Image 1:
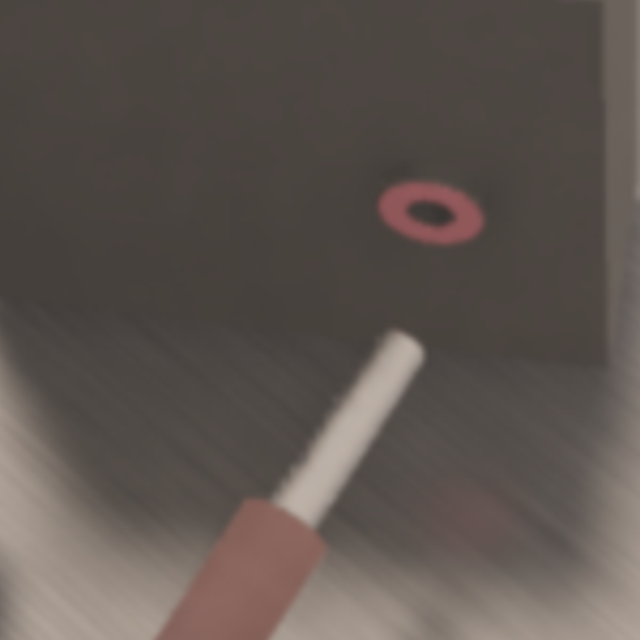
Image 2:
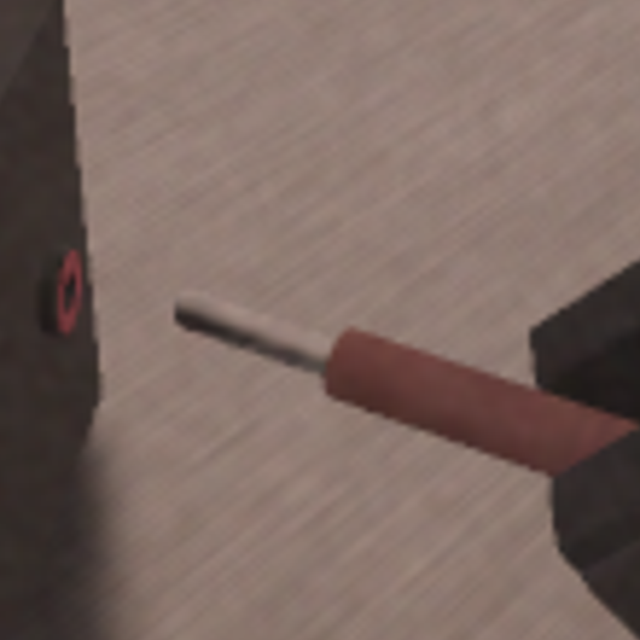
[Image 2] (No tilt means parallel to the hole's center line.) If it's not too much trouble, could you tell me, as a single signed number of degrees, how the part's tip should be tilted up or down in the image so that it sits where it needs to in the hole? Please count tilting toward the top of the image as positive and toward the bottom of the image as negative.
-13°
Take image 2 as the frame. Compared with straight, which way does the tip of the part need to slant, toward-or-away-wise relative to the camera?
Toward the camera
